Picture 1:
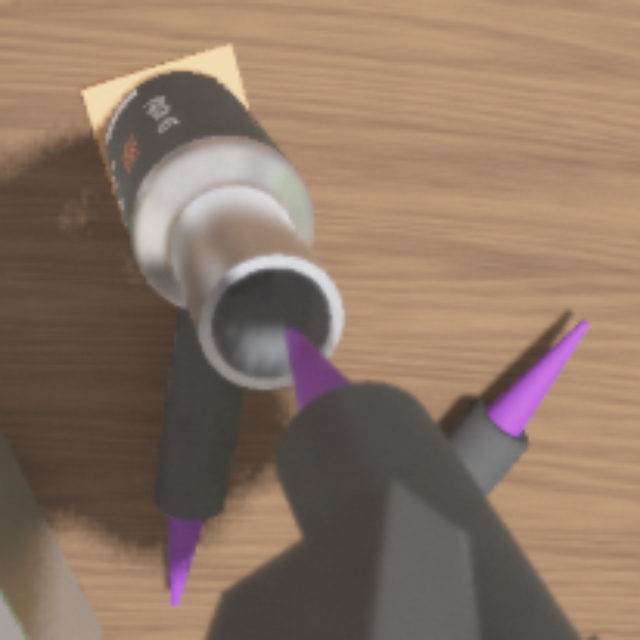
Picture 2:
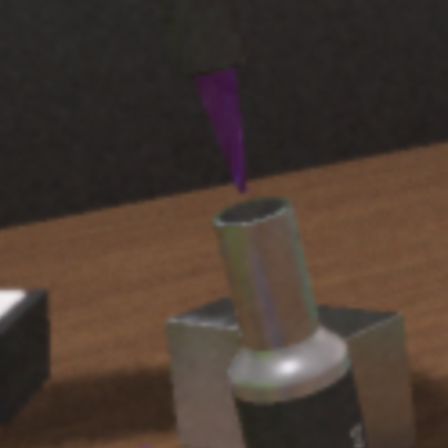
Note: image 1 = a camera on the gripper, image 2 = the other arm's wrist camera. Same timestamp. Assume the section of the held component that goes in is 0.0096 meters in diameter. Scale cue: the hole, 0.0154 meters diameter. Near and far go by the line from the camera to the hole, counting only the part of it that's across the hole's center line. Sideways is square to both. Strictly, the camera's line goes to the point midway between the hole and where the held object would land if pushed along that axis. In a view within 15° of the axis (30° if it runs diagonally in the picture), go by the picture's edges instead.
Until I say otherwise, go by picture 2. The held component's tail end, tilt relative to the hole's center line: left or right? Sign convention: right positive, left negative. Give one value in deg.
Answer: 0
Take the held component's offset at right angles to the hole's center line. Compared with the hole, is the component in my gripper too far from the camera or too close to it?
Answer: It's too close to the camera.
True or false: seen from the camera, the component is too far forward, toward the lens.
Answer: True
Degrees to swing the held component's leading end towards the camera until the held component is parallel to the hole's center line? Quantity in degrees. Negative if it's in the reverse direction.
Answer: 0
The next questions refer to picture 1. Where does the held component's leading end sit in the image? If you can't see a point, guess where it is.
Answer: [291, 335]
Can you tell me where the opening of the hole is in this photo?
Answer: [272, 323]
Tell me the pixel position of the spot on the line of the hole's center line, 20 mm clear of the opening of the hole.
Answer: [306, 392]
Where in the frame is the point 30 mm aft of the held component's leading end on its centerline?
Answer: [355, 451]
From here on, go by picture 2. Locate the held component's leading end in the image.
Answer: [242, 191]
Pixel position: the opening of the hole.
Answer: [252, 211]
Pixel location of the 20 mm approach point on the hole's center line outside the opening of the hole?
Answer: [232, 128]
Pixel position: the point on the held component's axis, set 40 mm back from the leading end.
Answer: [202, 22]
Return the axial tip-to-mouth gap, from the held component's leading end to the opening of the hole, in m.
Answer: 0.0054 m
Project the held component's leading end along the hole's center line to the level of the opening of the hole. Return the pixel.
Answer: [248, 213]
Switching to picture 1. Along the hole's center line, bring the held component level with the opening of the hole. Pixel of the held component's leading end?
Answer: [283, 319]
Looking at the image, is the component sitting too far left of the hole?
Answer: No
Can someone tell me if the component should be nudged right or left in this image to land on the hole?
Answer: It should be nudged left.
